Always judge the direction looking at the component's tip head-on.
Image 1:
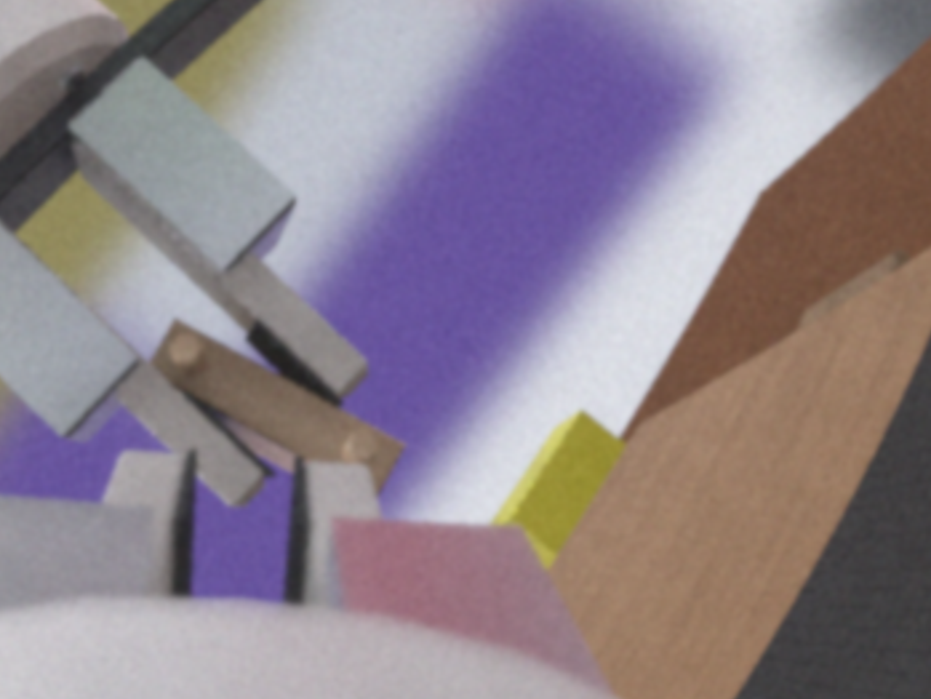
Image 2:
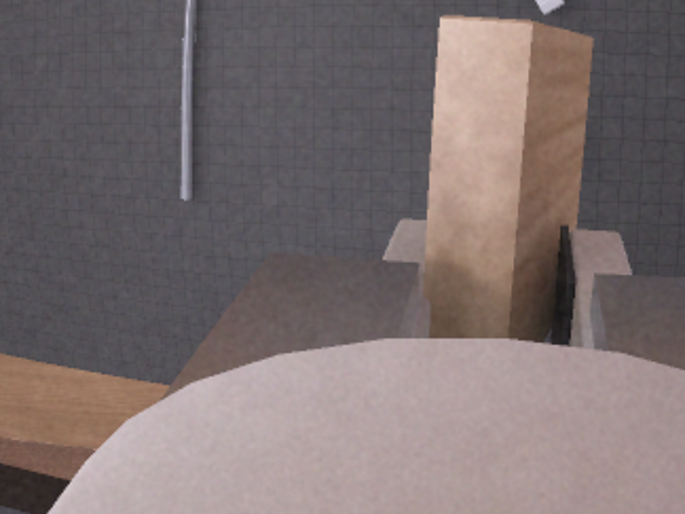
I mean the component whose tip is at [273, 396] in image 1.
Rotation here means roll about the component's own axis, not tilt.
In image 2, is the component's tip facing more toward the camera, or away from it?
away
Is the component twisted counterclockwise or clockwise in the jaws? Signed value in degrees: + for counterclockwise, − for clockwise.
14
